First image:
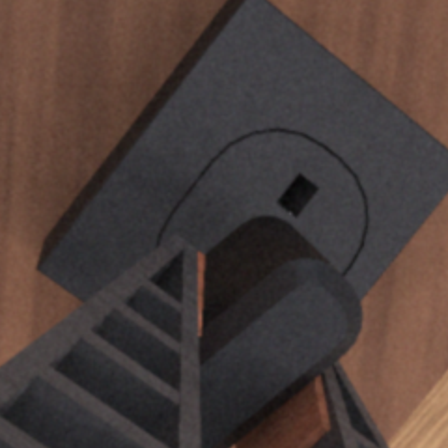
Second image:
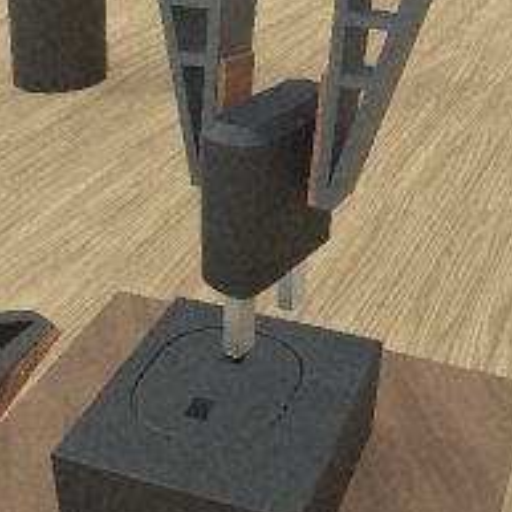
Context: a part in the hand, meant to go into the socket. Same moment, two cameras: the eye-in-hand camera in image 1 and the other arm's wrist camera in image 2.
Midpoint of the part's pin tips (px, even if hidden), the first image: (201, 278)
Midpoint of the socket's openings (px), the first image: (262, 240)
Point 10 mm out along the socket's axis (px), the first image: (270, 251)
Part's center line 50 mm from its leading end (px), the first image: (238, 365)
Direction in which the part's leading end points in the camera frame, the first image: [-0.12, -0.18, 0.98]
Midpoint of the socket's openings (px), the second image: (218, 380)
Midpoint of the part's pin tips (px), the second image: (265, 327)
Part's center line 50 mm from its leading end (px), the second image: (273, 123)
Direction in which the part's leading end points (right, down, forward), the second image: [-0.03, 0.75, 0.66]
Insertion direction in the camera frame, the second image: [-0.04, 0.76, 0.65]
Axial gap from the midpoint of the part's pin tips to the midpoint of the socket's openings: 8.9 mm
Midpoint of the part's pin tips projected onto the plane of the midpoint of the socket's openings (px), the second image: (264, 359)
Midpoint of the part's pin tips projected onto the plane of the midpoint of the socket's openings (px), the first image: (197, 267)

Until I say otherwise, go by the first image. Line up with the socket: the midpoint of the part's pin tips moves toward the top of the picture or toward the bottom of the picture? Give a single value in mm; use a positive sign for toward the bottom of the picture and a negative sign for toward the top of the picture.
-5.0

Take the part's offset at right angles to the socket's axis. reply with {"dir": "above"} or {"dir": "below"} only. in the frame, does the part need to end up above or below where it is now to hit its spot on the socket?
{"dir": "above"}

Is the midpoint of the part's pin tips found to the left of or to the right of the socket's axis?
Left

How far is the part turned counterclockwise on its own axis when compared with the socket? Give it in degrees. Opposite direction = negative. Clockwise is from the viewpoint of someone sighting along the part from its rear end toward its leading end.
-13

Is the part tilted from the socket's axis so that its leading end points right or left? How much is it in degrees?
0 degrees

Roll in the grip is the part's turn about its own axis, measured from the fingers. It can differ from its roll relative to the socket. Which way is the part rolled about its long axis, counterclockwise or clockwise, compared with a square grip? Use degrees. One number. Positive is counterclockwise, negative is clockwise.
-13

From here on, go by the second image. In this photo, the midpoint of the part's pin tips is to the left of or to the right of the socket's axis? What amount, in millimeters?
Right, 10.4 mm

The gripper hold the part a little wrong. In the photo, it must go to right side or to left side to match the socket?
Left side
